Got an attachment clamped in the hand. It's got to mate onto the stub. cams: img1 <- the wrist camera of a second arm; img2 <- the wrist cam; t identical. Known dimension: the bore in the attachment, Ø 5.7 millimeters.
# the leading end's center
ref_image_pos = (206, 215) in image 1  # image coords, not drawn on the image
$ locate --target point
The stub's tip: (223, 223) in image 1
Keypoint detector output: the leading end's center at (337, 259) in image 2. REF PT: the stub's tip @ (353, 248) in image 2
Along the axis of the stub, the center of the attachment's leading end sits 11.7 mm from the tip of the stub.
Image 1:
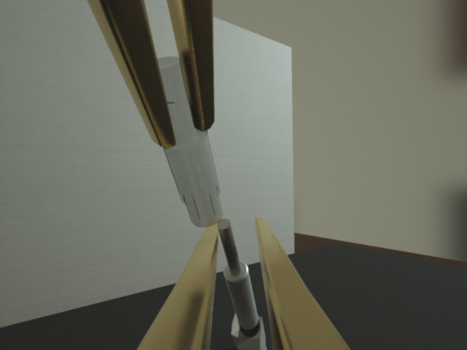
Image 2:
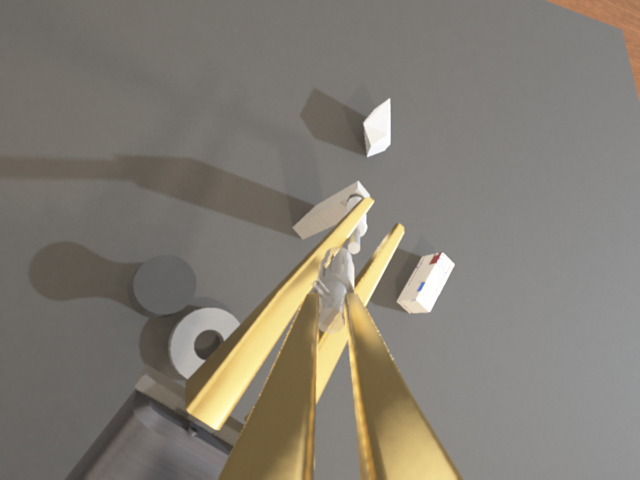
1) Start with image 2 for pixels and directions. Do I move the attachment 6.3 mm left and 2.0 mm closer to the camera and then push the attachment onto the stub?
Not yet. That move goes the wrong way. Shift the attachment 6.3 mm right and 2.0 mm closer to the camera. Then guide it straight on.
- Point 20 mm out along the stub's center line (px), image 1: (214, 186)
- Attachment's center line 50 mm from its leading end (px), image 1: (167, 77)
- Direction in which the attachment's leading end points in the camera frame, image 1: [0.14, 0.76, 0.64]
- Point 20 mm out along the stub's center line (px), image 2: (353, 263)
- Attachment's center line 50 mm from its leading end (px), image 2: (331, 315)
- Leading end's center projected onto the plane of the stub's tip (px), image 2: (338, 250)
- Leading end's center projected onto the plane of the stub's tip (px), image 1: (213, 235)
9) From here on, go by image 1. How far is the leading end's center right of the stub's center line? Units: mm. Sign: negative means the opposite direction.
-5.0
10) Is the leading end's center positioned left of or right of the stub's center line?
Left
